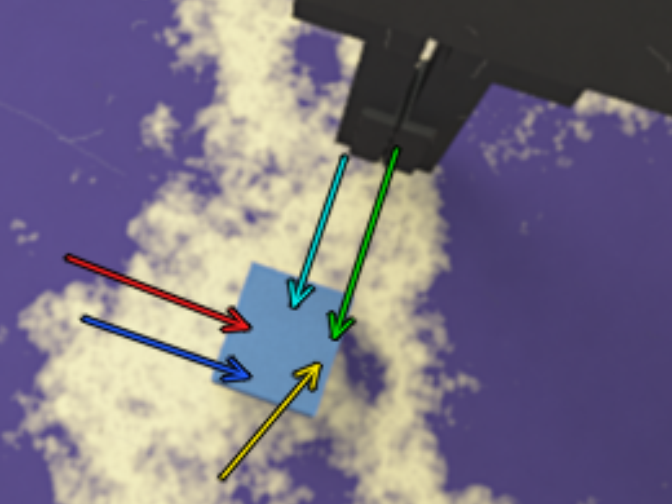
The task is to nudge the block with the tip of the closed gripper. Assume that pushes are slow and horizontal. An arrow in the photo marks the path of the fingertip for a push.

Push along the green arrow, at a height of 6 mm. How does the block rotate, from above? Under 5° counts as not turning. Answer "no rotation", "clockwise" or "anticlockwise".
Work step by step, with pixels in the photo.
The push goes from (396, 149) to (334, 336).
In the photo, it goes mostly down.
The center of mass is at (281, 340).
The push's line passes right of the center of mass.
Pushing down, right of the center of mass, turns it clockwise.
Answer: clockwise
